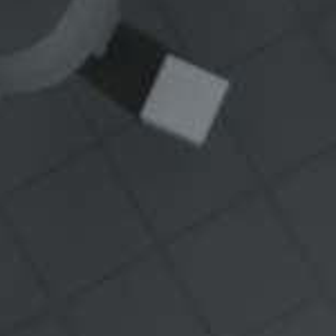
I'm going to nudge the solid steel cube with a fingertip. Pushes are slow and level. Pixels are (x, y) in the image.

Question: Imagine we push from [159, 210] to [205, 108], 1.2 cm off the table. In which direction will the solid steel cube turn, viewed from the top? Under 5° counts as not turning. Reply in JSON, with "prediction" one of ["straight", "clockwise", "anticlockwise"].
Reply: {"prediction": "anticlockwise"}
